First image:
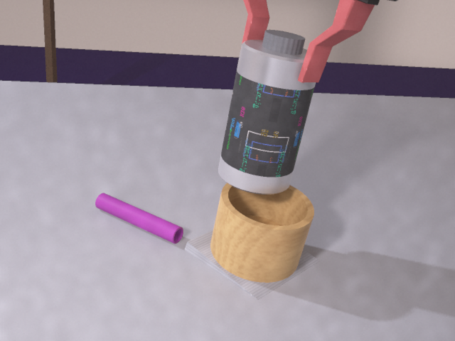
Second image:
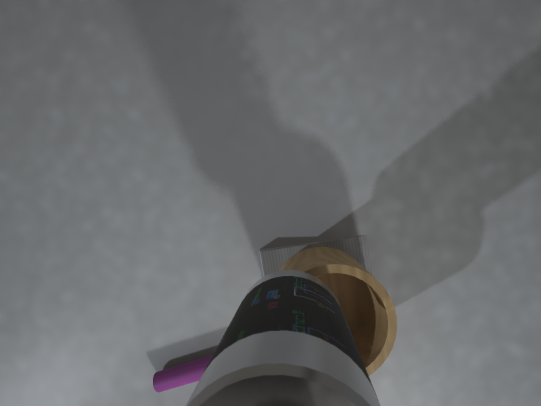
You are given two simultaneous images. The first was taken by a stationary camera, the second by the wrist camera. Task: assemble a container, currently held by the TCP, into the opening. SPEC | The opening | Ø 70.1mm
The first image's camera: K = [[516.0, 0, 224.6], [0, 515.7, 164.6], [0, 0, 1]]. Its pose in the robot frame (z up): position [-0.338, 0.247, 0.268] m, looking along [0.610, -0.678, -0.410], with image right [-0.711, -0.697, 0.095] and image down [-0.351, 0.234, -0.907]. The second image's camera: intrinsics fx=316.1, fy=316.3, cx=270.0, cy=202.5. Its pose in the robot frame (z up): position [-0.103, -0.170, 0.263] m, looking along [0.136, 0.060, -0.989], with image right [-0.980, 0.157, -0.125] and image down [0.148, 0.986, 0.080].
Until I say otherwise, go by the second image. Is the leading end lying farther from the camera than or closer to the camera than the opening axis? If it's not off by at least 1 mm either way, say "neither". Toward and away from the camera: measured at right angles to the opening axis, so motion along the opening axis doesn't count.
Closer

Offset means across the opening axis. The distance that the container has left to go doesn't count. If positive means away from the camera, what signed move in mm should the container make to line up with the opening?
+13.3 mm

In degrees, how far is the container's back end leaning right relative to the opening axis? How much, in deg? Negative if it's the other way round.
-3

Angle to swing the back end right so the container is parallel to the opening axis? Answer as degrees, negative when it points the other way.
3

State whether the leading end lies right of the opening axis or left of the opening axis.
Left

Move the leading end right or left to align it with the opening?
Right

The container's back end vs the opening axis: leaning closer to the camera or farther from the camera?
Closer

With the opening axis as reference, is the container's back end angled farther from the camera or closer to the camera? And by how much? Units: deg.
Closer, 4 degrees
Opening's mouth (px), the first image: (267, 201)
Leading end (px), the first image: (253, 178)
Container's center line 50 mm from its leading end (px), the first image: (264, 126)
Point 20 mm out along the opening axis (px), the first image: (273, 181)
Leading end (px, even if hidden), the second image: (290, 320)
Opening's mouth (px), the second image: (334, 326)
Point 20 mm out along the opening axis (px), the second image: (340, 341)
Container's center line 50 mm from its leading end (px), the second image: (288, 361)
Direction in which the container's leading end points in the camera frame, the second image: [0.08, -0.01, 1.00]
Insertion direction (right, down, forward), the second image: [0.01, -0.06, 1.00]
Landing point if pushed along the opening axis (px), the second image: (289, 317)
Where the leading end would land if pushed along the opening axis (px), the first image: (252, 182)

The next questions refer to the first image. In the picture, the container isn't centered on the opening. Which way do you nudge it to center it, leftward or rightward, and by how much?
Rightward, 17.2 mm

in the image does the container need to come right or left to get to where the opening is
right

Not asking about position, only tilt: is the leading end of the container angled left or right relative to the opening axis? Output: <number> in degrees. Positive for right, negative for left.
1
